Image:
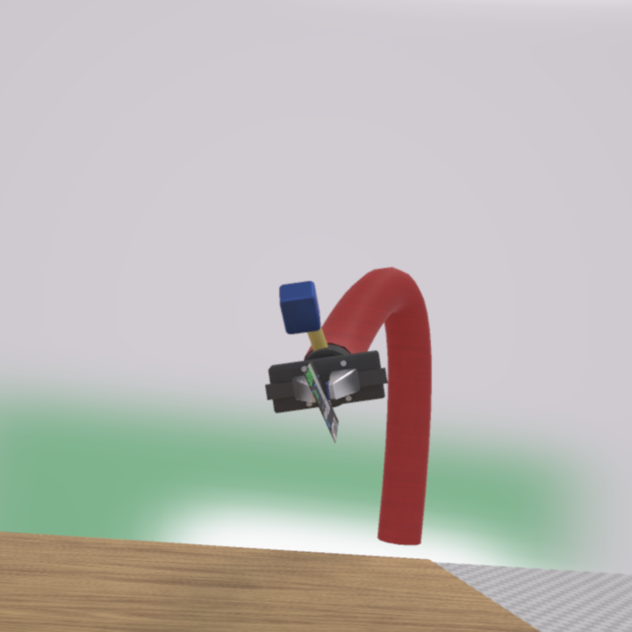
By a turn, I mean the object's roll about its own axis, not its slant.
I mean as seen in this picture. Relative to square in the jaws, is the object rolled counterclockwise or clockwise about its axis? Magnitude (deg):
Counterclockwise, 16°
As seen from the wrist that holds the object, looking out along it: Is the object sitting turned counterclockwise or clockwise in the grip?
Clockwise
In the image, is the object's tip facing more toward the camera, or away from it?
Toward
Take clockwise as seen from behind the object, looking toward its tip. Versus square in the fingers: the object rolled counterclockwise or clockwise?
Clockwise
